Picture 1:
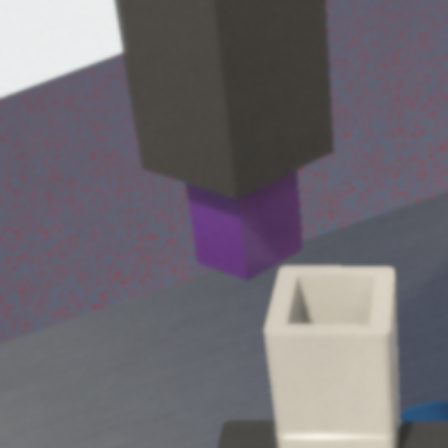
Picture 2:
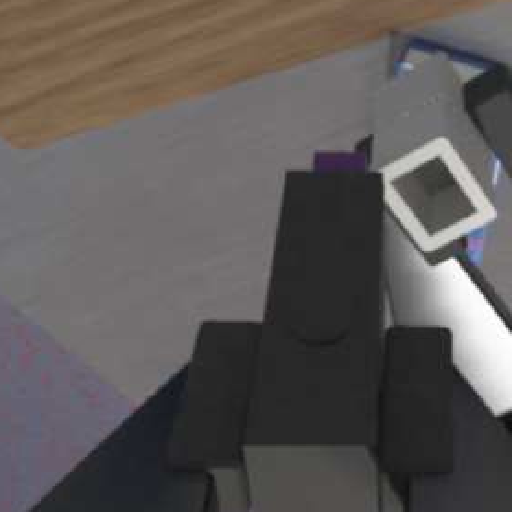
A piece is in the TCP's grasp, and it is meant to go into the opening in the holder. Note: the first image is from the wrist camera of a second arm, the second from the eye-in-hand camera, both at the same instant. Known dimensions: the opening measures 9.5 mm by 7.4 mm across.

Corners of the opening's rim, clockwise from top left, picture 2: (388, 181), (439, 154), (478, 211), (430, 237)
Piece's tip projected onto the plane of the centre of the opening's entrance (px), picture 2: (342, 179)
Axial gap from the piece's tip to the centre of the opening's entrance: 0.2 mm
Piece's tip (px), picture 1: (251, 257)
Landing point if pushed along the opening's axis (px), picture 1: (251, 259)

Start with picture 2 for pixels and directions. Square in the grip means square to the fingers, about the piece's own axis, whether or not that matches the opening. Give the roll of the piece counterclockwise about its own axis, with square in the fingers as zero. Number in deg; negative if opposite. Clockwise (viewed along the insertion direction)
0
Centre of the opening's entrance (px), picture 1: (332, 299)
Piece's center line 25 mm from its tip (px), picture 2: (331, 299)
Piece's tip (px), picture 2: (342, 180)
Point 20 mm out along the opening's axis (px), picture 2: (434, 290)
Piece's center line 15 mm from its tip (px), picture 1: (234, 101)
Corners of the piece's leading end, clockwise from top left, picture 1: (199, 264), (254, 235), (300, 250), (247, 281)

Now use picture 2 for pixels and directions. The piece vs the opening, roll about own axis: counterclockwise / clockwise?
Clockwise

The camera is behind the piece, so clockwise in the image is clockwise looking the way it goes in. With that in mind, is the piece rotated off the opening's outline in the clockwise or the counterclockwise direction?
It's rotated off in the clockwise direction.
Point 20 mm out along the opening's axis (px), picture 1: (315, 77)

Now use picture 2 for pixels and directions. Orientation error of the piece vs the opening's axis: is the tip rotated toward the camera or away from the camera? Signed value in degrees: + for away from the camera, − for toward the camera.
+1

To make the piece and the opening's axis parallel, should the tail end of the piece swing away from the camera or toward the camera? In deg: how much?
Away, 1 degree

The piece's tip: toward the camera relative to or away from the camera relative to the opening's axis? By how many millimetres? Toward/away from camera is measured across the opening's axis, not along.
Toward, 1.3 mm

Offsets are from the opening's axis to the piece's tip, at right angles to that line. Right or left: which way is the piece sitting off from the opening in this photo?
left

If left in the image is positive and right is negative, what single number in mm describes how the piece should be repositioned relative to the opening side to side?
-11.5 mm
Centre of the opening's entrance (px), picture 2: (434, 196)
